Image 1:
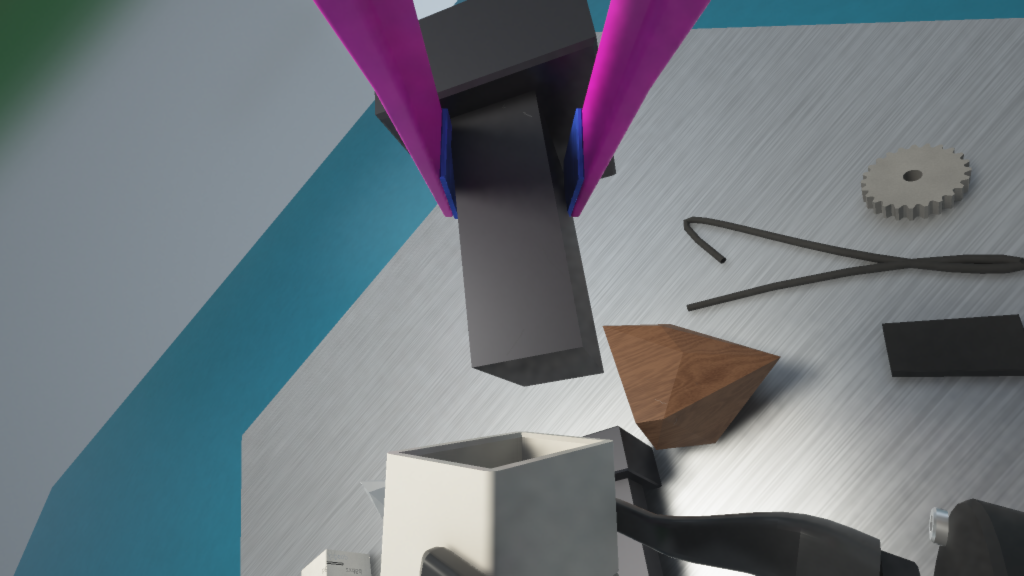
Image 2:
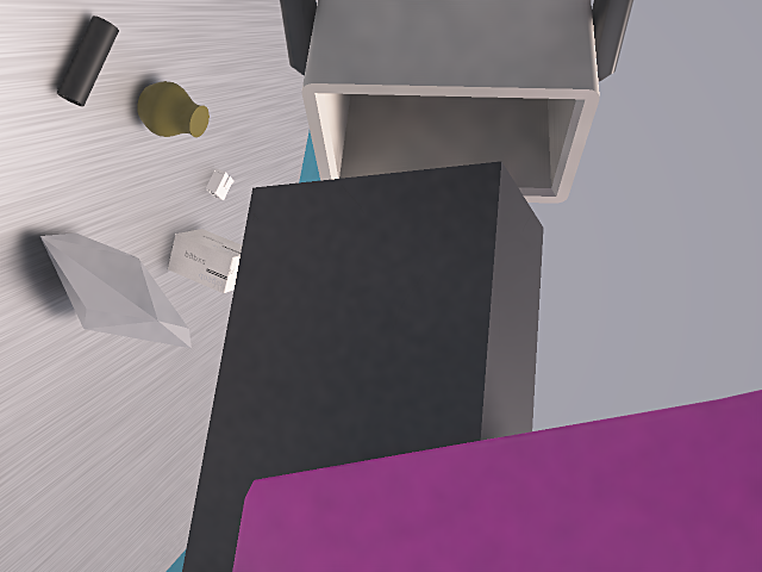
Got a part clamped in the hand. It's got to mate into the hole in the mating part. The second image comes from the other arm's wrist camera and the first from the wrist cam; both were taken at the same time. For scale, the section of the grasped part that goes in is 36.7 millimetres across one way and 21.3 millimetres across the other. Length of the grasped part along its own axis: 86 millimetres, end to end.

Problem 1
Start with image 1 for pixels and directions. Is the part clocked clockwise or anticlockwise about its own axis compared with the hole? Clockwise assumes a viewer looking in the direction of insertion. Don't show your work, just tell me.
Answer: Anticlockwise
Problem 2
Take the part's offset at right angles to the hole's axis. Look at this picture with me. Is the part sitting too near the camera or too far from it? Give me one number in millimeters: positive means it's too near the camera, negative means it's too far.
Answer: -1.6 mm
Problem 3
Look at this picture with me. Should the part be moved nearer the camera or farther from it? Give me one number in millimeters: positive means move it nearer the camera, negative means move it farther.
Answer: +1.6 mm
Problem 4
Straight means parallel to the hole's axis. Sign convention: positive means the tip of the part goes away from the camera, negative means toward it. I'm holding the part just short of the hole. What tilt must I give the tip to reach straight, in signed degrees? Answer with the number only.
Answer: 9
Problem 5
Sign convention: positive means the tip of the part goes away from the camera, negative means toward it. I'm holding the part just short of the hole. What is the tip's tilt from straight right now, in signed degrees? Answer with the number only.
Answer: -9
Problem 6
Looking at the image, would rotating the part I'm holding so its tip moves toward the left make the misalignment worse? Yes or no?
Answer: No
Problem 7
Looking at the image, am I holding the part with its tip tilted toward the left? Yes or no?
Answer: No
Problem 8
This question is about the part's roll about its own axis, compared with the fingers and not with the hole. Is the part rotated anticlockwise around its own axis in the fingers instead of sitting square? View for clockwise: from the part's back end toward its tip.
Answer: No
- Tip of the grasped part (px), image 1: [547, 370]
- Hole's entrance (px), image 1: [509, 446]
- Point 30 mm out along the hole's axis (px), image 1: [509, 305]
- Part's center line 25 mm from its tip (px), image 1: [531, 267]
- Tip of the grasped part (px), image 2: [399, 207]
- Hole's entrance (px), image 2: [445, 149]
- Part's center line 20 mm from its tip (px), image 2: [383, 343]
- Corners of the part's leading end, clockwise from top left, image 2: [252, 187], [501, 161], [543, 227], [327, 240]
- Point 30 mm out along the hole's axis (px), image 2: [437, 317]
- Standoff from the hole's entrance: 15.6 mm
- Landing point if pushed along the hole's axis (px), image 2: [406, 124]
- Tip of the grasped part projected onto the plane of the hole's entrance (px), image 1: [548, 445]
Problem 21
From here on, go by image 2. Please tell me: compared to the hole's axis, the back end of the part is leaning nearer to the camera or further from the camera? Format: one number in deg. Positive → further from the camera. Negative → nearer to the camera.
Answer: 12
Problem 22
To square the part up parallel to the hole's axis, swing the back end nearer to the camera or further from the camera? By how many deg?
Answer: 12 degrees nearer
